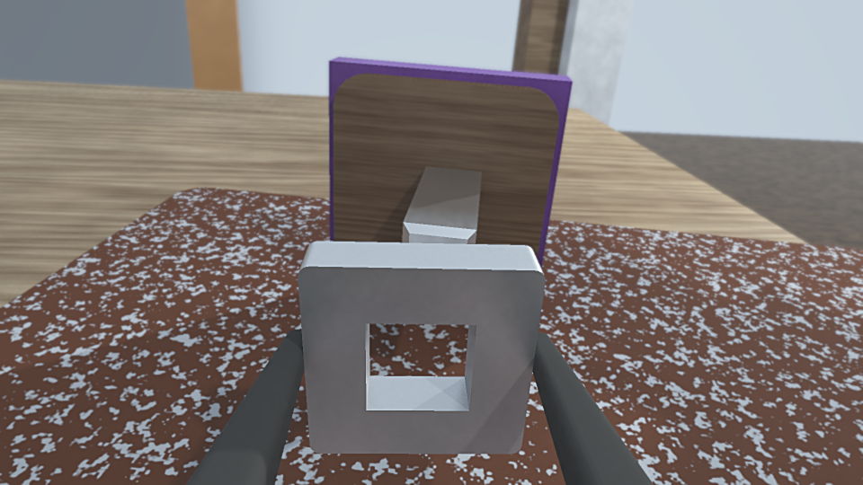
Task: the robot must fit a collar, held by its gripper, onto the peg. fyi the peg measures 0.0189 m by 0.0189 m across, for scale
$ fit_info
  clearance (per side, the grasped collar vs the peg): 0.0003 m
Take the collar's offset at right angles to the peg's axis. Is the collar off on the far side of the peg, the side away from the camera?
No
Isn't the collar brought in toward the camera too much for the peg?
Yes
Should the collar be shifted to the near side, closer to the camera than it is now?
No
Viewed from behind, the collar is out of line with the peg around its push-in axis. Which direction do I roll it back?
Clockwise
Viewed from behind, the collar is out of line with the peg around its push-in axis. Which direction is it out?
Counterclockwise
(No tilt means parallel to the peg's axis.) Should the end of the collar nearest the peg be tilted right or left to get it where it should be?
right
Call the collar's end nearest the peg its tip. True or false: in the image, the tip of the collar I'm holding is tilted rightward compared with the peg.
False
